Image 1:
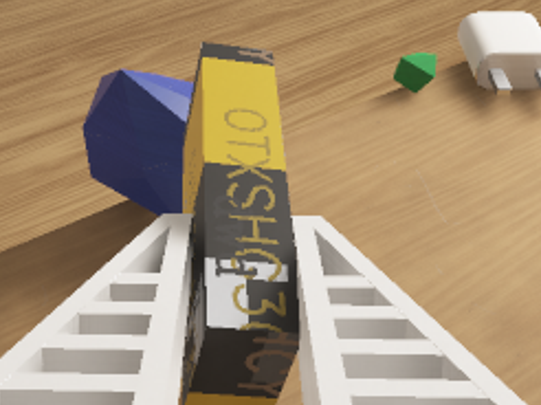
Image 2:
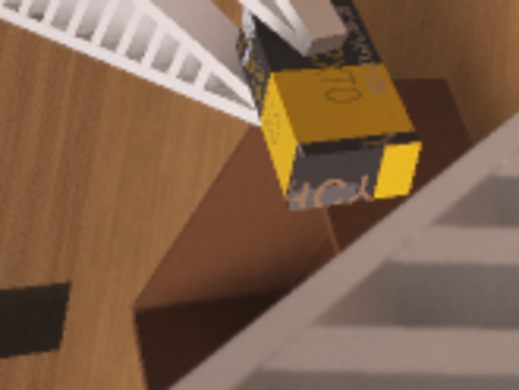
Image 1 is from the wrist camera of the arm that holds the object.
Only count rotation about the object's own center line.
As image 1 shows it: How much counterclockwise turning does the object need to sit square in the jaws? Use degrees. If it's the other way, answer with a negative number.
10
